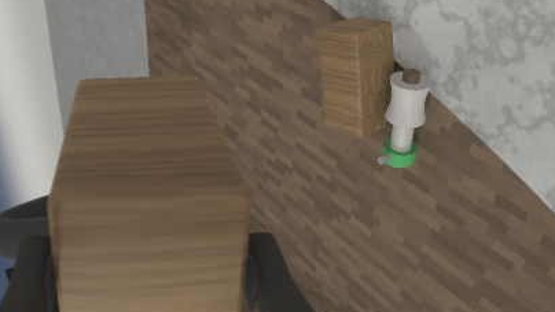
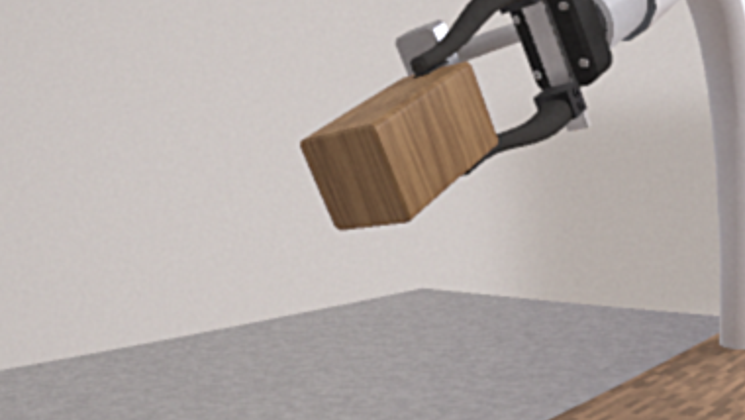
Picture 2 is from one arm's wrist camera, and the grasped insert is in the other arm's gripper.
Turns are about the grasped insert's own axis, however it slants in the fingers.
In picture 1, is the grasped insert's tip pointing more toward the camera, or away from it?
Away
